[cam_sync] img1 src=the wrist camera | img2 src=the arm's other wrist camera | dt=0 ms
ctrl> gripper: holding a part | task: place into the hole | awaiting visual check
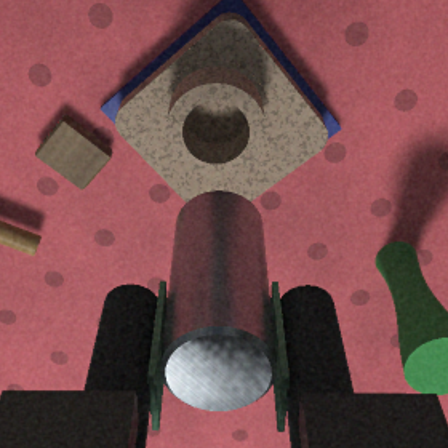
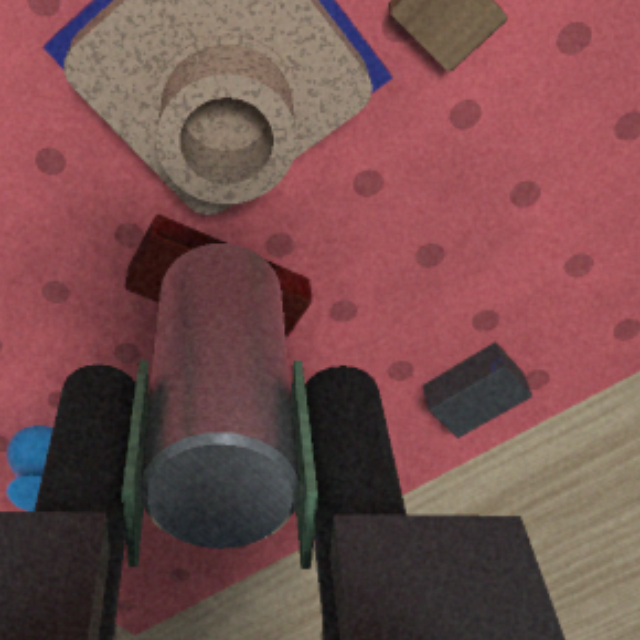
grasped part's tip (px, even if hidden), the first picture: (219, 226)
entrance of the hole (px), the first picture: (216, 133)
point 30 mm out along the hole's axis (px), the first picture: (215, 169)
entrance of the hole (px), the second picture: (226, 142)
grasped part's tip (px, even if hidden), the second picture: (220, 293)
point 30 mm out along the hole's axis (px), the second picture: (226, 203)
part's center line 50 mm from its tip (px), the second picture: (219, 479)
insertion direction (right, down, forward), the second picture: [0.02, -0.61, 0.80]
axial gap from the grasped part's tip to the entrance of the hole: 65 mm
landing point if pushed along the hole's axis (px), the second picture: (222, 140)
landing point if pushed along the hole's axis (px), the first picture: (218, 134)

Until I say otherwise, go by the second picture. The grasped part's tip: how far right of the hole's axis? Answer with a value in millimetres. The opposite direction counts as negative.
-1

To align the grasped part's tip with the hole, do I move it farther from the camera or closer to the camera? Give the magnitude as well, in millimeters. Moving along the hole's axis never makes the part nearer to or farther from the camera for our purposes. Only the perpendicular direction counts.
0 mm

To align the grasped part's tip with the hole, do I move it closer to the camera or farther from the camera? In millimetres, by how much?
0 mm
